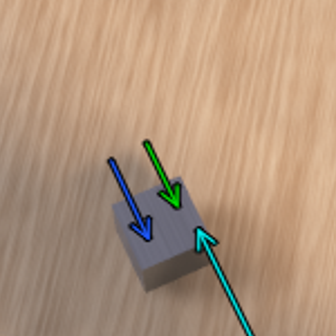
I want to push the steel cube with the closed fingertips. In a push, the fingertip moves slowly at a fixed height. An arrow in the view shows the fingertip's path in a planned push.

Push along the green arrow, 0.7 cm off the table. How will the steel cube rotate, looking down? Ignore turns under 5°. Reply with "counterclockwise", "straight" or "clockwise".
clockwise
